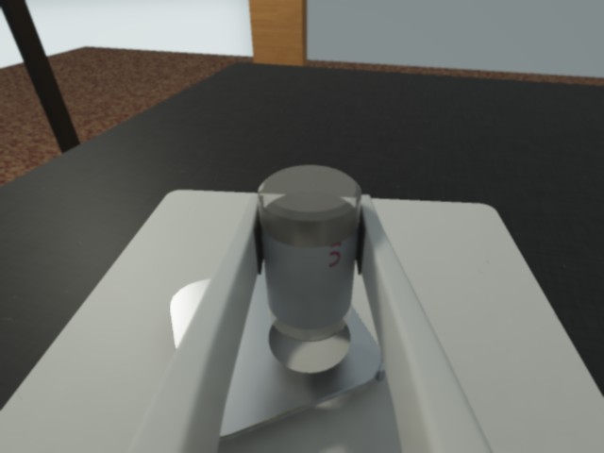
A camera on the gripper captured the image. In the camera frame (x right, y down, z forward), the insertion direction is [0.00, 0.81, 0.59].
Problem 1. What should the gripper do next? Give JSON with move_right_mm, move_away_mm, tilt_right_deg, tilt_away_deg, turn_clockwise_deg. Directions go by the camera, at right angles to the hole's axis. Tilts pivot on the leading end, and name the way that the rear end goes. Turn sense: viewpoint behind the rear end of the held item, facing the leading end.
{"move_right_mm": 0.0, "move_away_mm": 0.8, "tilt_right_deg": 0, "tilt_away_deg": 0, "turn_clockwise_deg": 0}
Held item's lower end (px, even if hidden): [309, 310]
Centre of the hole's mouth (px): [309, 335]
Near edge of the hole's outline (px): [309, 372]
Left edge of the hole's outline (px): [268, 335]
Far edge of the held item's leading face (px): [309, 285]
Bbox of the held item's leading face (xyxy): [273, 285, 345, 340]
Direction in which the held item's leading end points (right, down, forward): [0.00, 0.81, 0.59]
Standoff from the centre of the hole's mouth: 18 mm
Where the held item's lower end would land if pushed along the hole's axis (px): [309, 336]
